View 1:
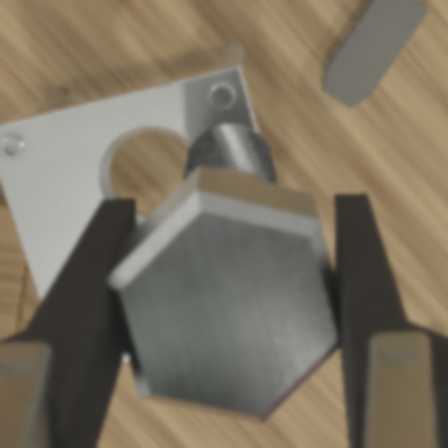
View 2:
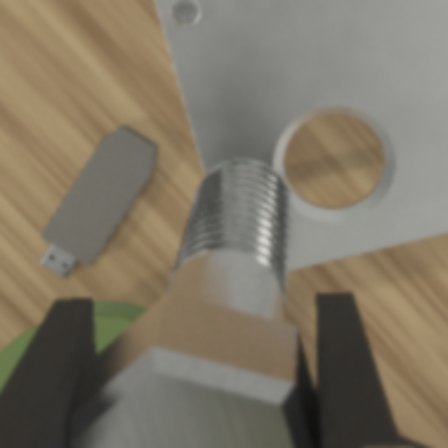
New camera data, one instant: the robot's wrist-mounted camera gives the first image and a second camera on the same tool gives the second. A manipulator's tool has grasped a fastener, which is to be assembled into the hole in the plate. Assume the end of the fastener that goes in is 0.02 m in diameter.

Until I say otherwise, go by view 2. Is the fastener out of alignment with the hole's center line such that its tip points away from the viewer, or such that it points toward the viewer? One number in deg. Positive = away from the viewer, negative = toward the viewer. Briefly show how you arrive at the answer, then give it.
If it were straight, the fastener would be seen about 21° from end-on
It's seen about 26° from end-on
Its back end leans 26 - 21 = 5° away from the viewer, so its tip points toward the viewer
Final answer: -5

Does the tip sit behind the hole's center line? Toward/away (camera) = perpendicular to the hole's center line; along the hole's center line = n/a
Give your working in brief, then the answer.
View 2: tip at (244, 202), hole at (334, 165)
View 1: tip at (229, 165), hole at (152, 177)
Let g be the gap along the axis, d the offset away from view 2's camera, and s the offset to the right in view 2
s ≈ -18.6 mm
In view 2 it looks 3.8 mm out along the axis: 0.33 g + 0.94 d + 0.13 s = 3.8
In view 1 it looks -8.5 mm out along the axis: 0.37 g - 0.83 d + 0.41 s = -8.5
Solving: g = 7.0 mm, d = 4.2 mm
Final answer: yes

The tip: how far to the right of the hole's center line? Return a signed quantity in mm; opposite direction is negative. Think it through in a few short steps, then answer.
Tip at (244, 202), hole at (334, 165)
Gap along the axis ≈ 7.0 mm
Pushed straight in, it lands at (244, 190)
Its miss has a component of 91.5 px to the left
Scale that way ≈ 4.91 px/mm
Offset = 91.5 / 4.91 = 18.6 mm
Final answer: -18.6
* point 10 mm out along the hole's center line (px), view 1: (146, 193)
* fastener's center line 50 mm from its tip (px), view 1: (229, 242)
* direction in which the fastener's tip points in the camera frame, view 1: [-0.10, -0.11, 0.99]
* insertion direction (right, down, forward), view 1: [-0.04, -0.19, 0.98]
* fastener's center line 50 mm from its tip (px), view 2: (216, 344)
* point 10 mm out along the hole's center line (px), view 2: (338, 181)
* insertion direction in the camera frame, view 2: [-0.04, -0.26, 0.97]
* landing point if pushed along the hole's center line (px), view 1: (231, 155)
